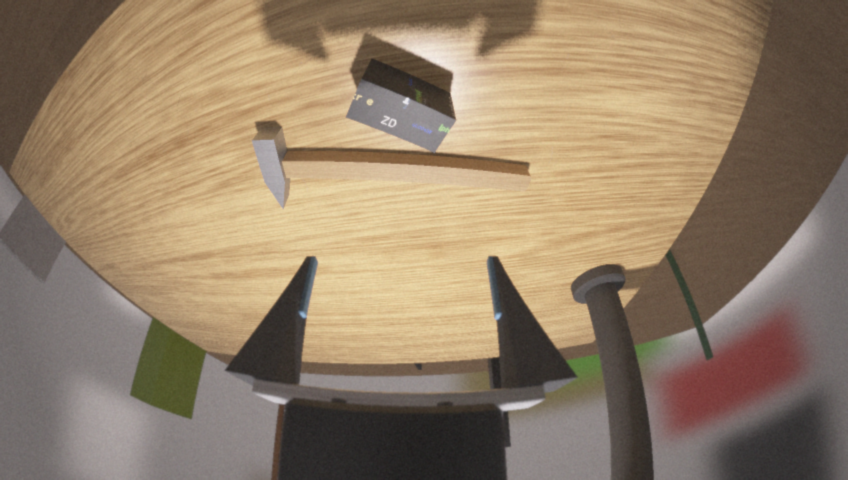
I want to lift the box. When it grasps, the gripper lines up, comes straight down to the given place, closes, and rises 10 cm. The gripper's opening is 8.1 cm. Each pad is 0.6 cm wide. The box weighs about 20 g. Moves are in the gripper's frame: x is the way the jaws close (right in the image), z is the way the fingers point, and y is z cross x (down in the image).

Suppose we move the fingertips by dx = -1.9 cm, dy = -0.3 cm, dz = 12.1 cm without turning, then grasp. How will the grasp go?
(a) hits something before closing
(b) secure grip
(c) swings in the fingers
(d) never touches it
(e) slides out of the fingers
a

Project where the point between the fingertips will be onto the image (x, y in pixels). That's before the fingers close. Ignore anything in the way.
(382, 124)

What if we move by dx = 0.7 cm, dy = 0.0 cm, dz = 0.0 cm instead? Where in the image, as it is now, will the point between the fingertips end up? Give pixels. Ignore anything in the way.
(414, 259)

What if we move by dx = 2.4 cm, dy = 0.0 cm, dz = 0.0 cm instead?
(452, 258)

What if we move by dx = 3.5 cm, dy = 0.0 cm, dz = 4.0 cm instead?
(467, 199)

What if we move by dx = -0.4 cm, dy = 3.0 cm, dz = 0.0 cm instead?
(397, 291)
